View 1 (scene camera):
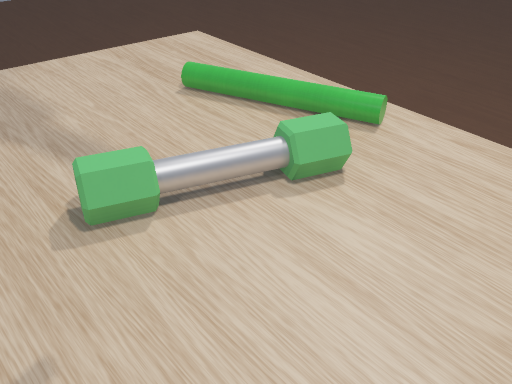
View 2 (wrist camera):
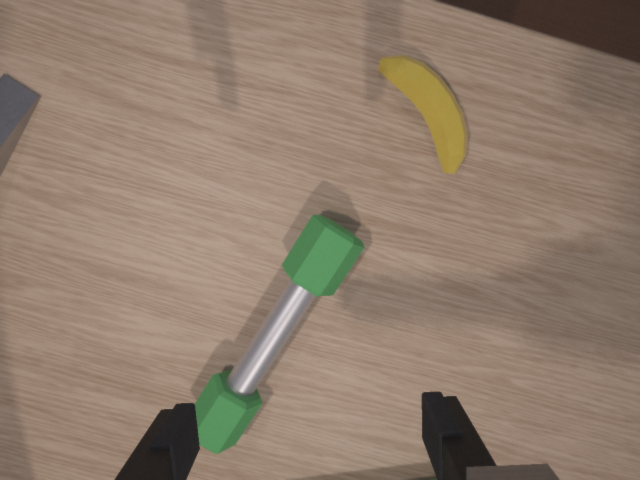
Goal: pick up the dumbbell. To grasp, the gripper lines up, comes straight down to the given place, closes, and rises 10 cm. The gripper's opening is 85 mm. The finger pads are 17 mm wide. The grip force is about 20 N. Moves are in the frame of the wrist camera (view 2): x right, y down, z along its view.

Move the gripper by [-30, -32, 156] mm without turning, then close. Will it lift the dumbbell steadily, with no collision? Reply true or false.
false
